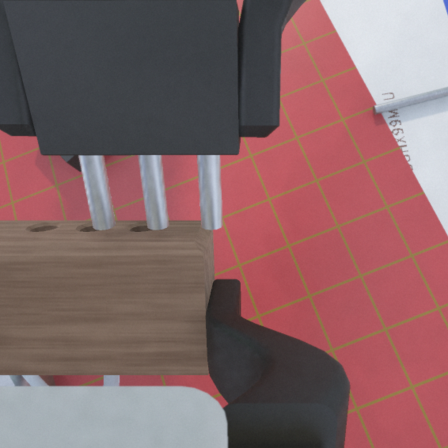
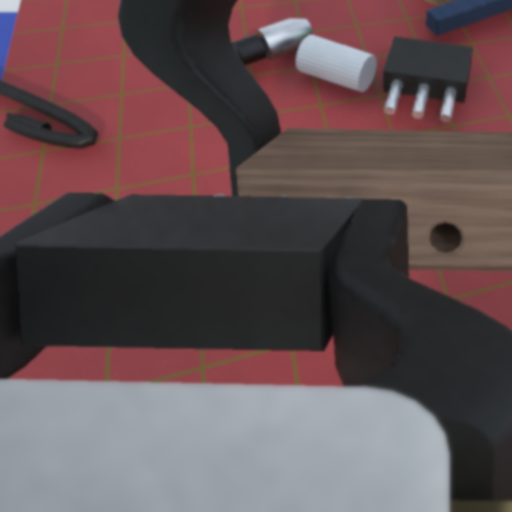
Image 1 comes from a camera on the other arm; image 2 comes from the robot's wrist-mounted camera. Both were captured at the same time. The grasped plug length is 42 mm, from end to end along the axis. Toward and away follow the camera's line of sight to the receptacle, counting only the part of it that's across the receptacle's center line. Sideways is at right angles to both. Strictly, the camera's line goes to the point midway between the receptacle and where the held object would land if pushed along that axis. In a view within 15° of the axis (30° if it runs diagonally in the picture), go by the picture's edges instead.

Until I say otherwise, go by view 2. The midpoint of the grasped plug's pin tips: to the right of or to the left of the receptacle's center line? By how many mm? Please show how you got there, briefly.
Leading end at (284, 207), receptacle at (383, 238)
Gap along the axis ≈ 2.5 mm
Pushed straight in, it lands at (289, 202)
Its miss has a component of 91.9 px to the left
Scale that way ≈ 5.2 px/mm
Offset = 91.9 / 5.2 = 17.7 mm
Answer: 17.7 mm left
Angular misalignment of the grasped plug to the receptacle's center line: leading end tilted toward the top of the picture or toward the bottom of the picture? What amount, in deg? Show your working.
Leading end at (284, 207)
30 mm back along its center line: (214, 263)
If it were straight, that would be at (215, 285)
The difference has a component of 22.2 px toward the top of the picture
At about 6.57 px/mm, that's 22.2 / 6.57 = 3.4 mm
Its rear end leans asin(3.4 / 30) = 7° that way, so its leading end points toward the bottom of the picture
Answer: 7° down
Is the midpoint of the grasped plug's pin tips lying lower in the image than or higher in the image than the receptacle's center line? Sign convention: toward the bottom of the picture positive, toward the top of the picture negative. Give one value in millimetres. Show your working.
Leading end at (284, 207), receptacle at (383, 238)
Gap along the axis ≈ 2.5 mm
Pushed straight in, it lands at (289, 202)
Its miss has a component of 35.6 px toward the top of the picture
Scale that way ≈ 4.89 px/mm
Offset = 35.6 / 4.89 = 7.3 mm
Answer: -7.3
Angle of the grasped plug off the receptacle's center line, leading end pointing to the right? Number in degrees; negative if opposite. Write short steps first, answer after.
Leading end at (284, 207)
30 mm back along its center line: (214, 263)
If it were straight, that would be at (215, 285)
The difference has a component of 1.0 px to the right
At about 7.1 px/mm, that's 1.0 / 7.1 = 0.1 mm
Its rear end leans asin(0.1 / 30) = 0° that way
Answer: 0
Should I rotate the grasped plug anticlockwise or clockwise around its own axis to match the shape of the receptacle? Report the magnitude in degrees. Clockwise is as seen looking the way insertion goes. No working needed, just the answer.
0°
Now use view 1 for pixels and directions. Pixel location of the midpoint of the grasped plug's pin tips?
(158, 225)
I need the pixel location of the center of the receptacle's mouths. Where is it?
(93, 226)
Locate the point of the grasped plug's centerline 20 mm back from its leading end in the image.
(147, 134)
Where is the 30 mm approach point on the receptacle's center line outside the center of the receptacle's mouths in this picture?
(74, 95)
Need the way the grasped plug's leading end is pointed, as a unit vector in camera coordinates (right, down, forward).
[0.00, 0.91, 0.42]
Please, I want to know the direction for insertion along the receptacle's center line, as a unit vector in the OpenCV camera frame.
[0.00, 0.95, 0.31]
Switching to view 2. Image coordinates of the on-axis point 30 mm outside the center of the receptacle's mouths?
(347, 322)
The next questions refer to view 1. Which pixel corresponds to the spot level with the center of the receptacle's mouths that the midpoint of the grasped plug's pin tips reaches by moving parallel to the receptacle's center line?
(159, 236)
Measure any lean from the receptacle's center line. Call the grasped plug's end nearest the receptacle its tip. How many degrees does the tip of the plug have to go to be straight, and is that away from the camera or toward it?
6°, toward the camera
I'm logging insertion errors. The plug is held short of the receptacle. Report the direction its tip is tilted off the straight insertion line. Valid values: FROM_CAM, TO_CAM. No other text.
FROM_CAM
